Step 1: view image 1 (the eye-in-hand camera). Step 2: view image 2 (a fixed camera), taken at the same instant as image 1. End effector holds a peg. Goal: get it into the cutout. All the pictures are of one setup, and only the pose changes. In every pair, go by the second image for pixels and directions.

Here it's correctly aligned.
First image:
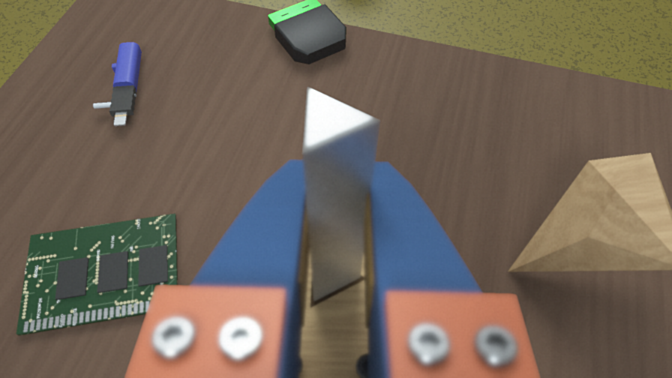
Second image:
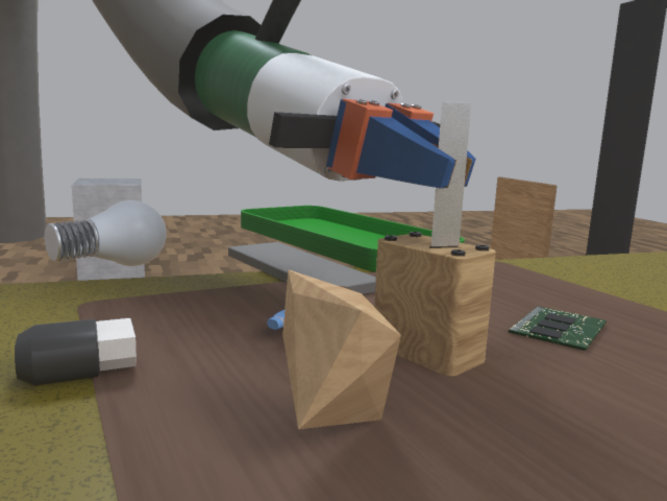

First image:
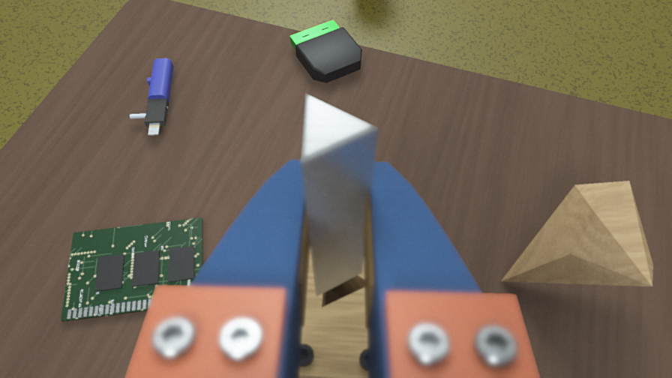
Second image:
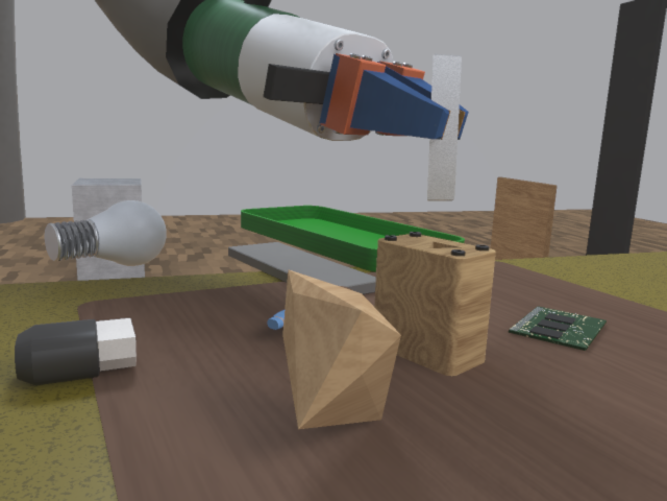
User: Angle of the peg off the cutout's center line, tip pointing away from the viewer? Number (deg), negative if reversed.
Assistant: -2

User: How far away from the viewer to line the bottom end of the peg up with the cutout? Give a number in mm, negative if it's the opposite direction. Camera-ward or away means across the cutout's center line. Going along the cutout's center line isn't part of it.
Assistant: -5.0

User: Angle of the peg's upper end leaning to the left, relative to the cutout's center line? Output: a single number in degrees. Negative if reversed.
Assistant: 2
